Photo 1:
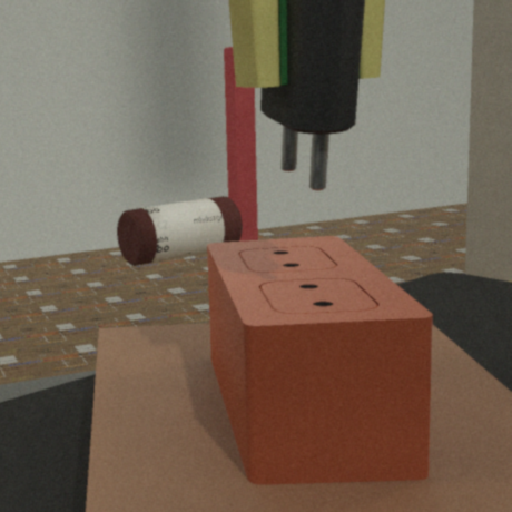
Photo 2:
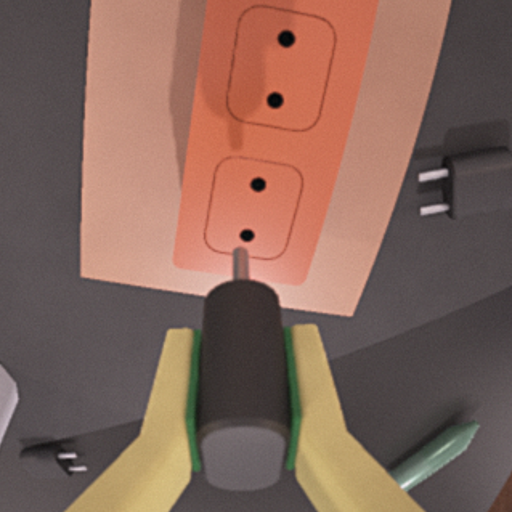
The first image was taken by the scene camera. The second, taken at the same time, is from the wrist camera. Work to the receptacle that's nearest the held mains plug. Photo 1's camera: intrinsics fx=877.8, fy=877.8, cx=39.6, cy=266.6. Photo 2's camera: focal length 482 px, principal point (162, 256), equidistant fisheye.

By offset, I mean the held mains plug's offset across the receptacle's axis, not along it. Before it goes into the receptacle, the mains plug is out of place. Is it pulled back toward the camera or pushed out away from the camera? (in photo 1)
Pulled back

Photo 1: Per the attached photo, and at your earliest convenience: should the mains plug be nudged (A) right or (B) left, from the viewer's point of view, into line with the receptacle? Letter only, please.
A

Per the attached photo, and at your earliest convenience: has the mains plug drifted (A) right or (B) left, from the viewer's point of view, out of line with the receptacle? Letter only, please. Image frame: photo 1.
B

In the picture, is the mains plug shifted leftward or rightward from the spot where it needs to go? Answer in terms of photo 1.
It's shifted leftward.

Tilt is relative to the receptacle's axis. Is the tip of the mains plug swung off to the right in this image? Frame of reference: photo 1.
No.

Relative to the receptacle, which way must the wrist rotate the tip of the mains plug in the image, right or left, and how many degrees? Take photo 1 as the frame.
Right, 4 degrees

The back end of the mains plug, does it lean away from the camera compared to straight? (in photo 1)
No
